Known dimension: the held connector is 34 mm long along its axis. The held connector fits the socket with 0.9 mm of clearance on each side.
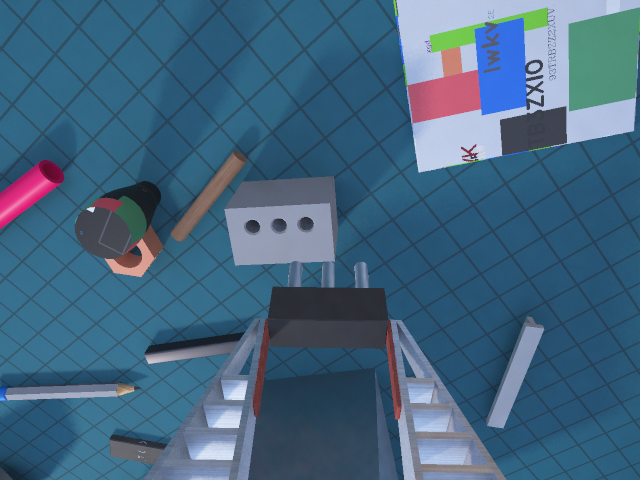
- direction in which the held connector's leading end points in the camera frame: [0.02, -0.60, 0.80]

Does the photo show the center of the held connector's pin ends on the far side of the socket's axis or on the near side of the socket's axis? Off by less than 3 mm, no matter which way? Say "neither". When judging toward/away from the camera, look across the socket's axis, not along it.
near side

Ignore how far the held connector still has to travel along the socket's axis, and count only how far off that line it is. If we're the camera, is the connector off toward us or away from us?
toward us

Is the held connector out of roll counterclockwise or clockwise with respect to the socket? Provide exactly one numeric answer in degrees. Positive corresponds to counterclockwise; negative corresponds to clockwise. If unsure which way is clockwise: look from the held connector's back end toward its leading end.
-5

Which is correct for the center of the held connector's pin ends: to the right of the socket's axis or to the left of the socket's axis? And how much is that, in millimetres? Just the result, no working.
23.1 mm right
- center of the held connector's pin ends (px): (328, 266)
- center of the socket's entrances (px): (279, 225)
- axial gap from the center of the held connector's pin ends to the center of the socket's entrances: 35.5 mm

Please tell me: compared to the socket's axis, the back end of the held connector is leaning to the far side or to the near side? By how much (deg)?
9 degrees to the far side

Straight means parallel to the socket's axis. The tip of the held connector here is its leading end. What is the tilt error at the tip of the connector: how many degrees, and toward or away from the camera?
9° toward the camera

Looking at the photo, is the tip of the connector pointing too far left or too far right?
It's pointing too far left.

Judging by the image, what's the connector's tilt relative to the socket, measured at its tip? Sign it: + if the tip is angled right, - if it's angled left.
-5°
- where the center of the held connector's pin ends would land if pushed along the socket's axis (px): (333, 226)
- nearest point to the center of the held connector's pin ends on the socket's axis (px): (264, 265)
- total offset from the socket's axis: 23.9 mm
